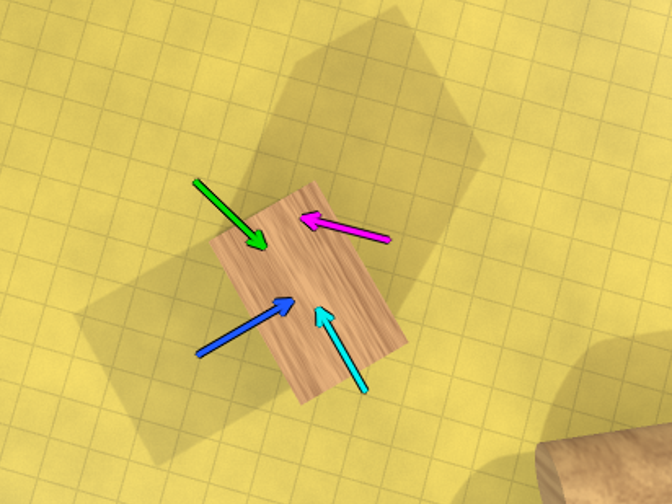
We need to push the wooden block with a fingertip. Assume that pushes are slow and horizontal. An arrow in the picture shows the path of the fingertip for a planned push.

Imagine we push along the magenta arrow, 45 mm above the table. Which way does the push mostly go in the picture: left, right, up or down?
left

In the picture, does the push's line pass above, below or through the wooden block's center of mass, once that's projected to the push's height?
Above it

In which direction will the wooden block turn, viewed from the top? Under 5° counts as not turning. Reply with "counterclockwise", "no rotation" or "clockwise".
counterclockwise
